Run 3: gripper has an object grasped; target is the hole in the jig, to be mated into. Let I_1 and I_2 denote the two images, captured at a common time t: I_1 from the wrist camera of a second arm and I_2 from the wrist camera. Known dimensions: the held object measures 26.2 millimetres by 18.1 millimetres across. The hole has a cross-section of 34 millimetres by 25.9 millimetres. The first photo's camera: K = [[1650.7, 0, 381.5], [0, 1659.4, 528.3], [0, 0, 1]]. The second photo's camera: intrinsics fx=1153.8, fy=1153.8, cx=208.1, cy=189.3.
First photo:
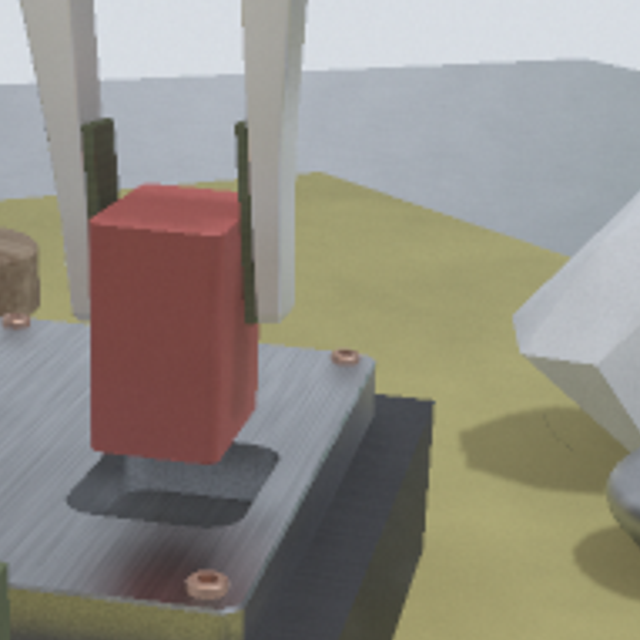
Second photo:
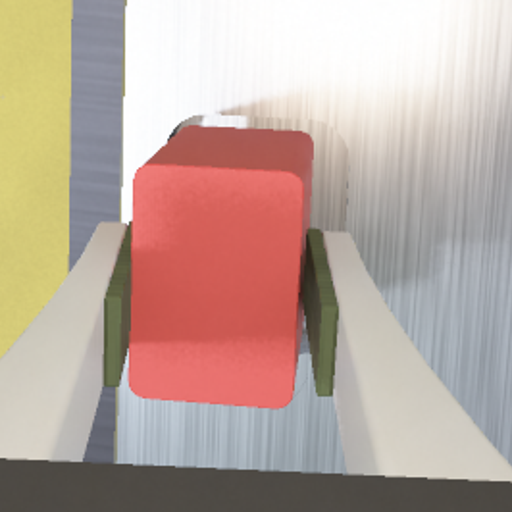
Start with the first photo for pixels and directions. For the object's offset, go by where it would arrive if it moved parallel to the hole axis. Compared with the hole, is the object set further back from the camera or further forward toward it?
Further forward
